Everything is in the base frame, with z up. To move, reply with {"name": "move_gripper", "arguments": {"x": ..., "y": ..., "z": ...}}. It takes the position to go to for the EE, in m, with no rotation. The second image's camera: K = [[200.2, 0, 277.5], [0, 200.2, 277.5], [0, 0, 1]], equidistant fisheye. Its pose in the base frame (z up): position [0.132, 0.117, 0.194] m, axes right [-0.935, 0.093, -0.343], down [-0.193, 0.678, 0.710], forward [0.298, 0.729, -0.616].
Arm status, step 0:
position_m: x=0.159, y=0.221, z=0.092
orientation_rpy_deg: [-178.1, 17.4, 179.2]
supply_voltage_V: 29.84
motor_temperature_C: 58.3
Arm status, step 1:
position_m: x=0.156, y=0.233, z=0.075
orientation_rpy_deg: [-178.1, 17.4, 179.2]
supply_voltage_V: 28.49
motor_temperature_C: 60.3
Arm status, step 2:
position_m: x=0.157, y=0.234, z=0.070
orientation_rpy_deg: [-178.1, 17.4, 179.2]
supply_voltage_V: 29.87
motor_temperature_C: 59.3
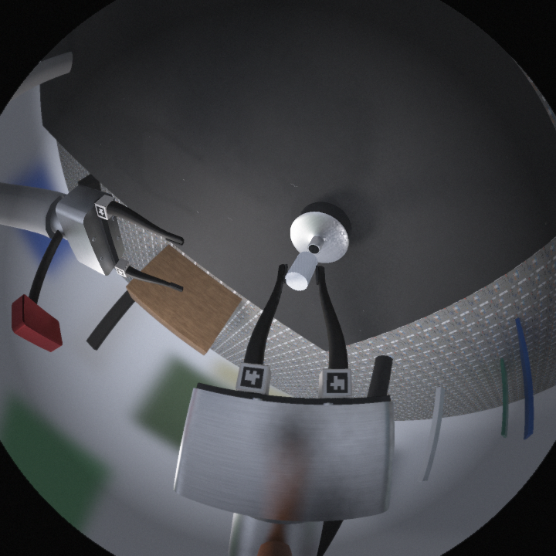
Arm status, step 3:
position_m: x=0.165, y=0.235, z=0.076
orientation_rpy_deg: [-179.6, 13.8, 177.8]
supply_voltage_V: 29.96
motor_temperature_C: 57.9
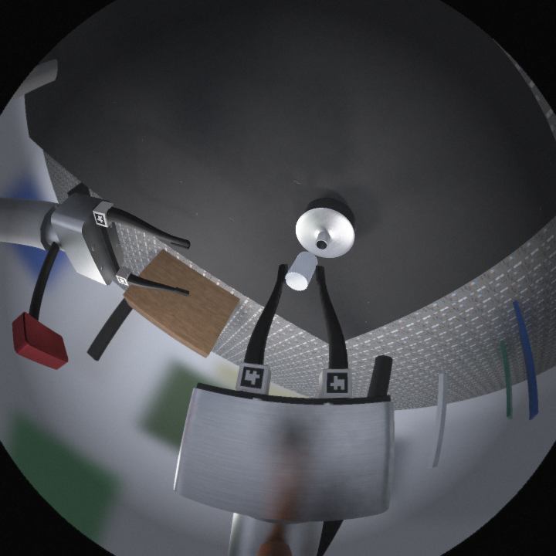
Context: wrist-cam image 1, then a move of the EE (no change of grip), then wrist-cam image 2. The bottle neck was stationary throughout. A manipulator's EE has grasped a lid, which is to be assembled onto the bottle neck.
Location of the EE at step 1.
x=0.156, y=0.233, z=0.075

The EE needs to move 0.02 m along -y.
{"name": "move_gripper", "arguments": {"x": 0.165, "y": 0.215, "z": 0.076}}
